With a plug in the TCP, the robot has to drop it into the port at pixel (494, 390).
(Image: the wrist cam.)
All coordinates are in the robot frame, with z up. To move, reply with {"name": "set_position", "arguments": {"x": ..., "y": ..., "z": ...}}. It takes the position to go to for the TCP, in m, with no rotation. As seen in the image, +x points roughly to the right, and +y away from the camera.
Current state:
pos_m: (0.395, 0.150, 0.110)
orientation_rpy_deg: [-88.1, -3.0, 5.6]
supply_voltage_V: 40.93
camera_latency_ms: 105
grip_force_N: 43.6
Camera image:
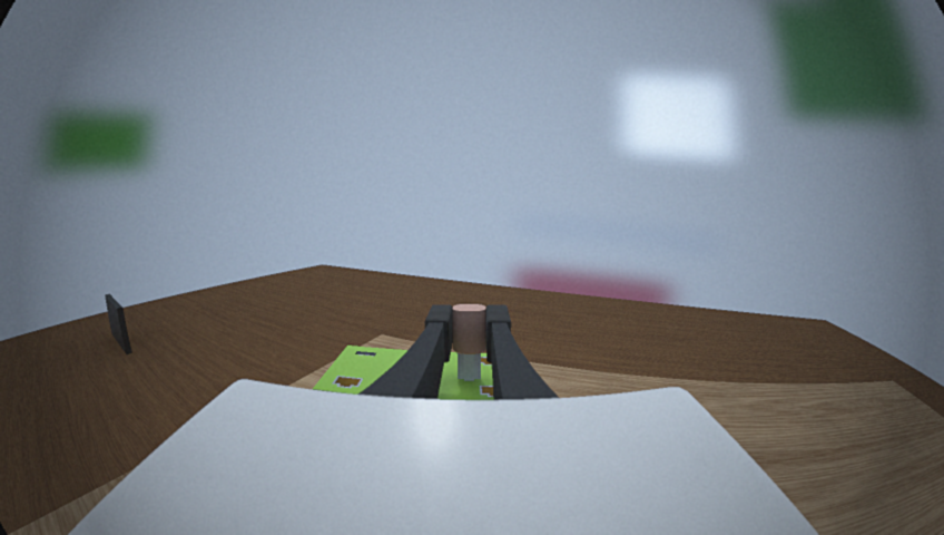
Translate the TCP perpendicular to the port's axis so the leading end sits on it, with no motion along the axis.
{"name": "set_position", "arguments": {"x": 0.408, "y": 0.141, "z": 0.110}}
